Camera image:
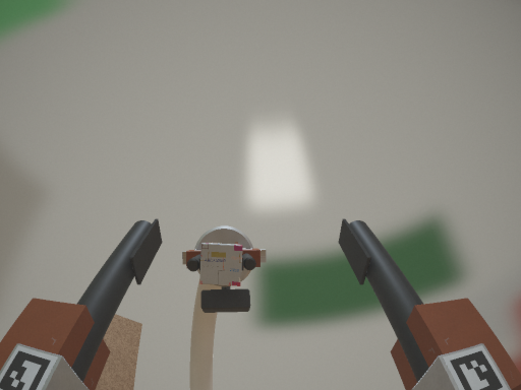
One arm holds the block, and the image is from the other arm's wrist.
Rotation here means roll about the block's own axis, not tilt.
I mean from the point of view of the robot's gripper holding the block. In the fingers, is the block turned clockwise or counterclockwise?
counterclockwise

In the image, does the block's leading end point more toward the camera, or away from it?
toward

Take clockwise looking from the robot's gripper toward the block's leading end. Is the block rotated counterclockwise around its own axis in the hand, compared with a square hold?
yes

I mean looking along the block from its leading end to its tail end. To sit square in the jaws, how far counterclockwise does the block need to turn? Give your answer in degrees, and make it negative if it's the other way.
4.4
